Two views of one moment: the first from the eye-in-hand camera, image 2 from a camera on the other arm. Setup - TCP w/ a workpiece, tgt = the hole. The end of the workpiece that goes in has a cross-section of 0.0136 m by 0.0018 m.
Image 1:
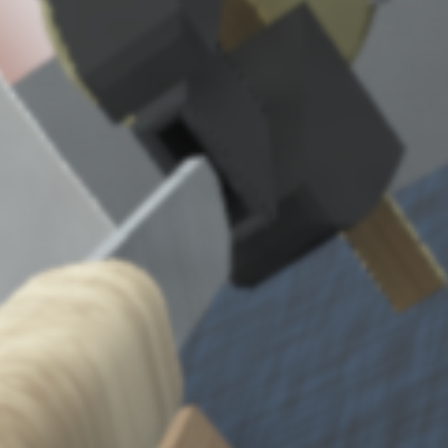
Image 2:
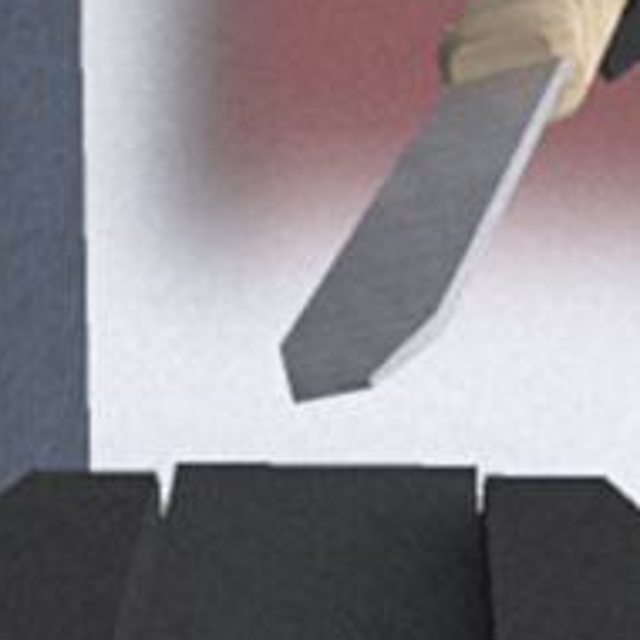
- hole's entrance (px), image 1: [204, 177]
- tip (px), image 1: [219, 204]
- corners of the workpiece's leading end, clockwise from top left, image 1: [209, 178], [217, 177], [228, 230], [221, 232]
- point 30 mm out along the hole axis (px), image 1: [204, 272]
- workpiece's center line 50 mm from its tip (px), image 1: [140, 301]
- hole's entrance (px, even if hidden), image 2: [327, 509]
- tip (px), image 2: [331, 391]
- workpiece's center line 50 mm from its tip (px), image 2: [473, 138]
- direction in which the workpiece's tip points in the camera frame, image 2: [-0.22, 0.53, -0.82]
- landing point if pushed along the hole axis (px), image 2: [324, 485]
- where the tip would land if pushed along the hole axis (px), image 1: [218, 170]
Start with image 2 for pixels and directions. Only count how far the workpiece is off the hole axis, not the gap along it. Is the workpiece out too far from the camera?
No
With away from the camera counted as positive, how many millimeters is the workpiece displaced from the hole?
-1.9 mm
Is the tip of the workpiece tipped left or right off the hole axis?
left
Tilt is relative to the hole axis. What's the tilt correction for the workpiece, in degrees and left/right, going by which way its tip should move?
14° right
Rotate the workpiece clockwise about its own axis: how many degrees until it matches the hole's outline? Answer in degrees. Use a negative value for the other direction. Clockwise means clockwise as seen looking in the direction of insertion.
-21
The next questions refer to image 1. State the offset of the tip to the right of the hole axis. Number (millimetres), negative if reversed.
1.7
